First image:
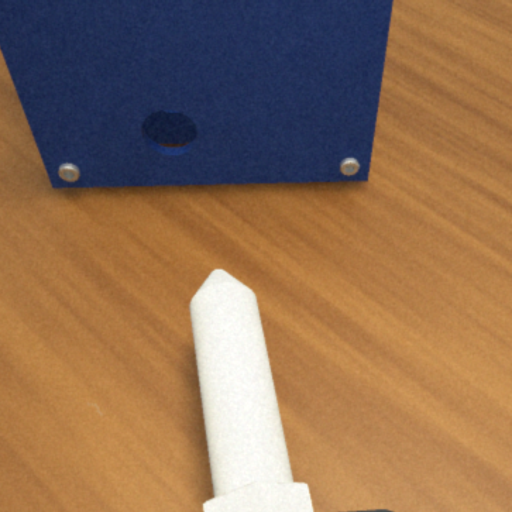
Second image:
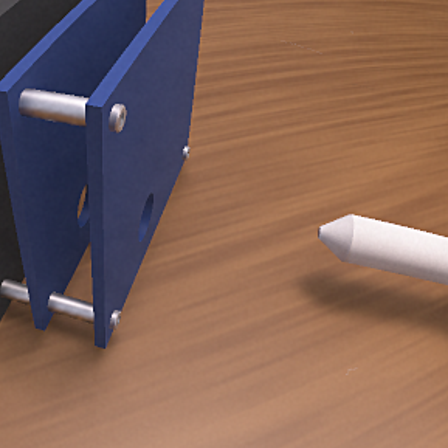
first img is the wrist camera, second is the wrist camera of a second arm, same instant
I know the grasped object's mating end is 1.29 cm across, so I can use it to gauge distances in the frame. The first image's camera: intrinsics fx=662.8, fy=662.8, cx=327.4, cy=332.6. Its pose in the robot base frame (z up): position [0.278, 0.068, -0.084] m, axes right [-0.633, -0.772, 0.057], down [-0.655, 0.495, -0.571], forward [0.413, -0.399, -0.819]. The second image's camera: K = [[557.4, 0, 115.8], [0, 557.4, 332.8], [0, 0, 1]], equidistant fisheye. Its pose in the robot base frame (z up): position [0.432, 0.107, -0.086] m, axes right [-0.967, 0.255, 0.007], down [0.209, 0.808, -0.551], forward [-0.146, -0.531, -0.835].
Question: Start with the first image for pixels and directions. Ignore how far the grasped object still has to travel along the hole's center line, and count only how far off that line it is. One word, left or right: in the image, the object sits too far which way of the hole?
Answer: right
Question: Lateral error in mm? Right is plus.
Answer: 11 mm
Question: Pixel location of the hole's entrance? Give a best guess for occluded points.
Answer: (170, 133)
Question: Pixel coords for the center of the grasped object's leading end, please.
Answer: (218, 274)
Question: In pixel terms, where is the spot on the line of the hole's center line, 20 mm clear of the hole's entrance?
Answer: (166, 192)
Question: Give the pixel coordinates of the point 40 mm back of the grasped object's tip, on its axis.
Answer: (248, 455)
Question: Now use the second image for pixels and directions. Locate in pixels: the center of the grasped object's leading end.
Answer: (318, 232)
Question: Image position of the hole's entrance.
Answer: (146, 217)
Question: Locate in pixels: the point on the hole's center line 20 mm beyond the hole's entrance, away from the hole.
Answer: (221, 237)
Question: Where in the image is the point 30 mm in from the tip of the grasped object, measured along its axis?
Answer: (420, 254)
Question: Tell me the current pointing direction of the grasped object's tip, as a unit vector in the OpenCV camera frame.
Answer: [-0.98, -0.18, 0.11]
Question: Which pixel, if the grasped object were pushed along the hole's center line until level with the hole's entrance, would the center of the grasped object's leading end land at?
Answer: (158, 188)
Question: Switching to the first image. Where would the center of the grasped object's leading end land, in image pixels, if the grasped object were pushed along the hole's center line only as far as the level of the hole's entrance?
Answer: (217, 130)
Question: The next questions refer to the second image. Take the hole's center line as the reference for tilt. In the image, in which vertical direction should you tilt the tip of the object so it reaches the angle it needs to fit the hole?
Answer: Up
